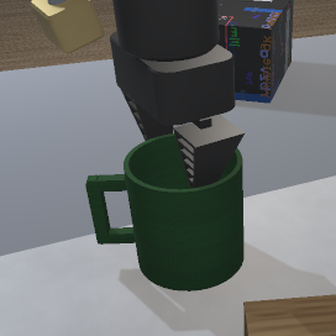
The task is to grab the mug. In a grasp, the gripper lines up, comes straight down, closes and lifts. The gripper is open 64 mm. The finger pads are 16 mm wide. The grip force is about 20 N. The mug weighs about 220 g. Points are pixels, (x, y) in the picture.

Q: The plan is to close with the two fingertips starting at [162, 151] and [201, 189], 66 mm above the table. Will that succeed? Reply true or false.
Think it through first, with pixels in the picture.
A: Way in: clear.
The fingers overlap it by 20 mm from their tips.
Width at the pads: 8 mm
Once gripped, the pads press on it about 10° from head-on.
Weight: about 220 g
Center of mass: [180, 218], 37 mm horizontally from the middle of where it's gripped
The pads can hold that.
Answer: true
